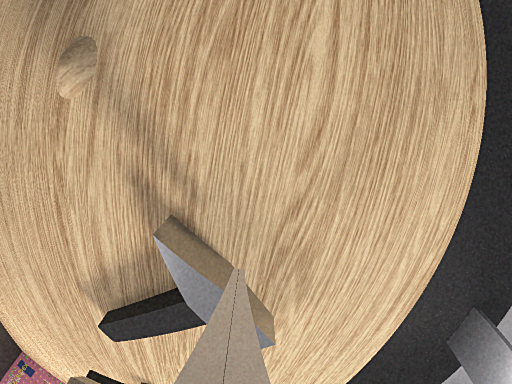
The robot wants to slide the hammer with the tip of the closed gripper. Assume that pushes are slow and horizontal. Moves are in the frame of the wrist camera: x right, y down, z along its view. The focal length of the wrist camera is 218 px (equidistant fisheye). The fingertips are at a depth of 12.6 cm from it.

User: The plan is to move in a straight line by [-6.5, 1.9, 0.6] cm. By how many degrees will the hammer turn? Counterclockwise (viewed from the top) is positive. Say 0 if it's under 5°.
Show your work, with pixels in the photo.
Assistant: The push goes from [239, 271] to [150, 286].
In the photo, it goes mostly left.
The center of mass is at [218, 303]. Projected to the push's height, it's at [216, 314].
The push's line passes above the center of mass.
Pushing left, above the center of mass, turns it counterclockwise.
Answer: 37

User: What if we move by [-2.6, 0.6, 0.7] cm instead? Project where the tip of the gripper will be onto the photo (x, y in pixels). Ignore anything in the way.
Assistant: [200, 274]
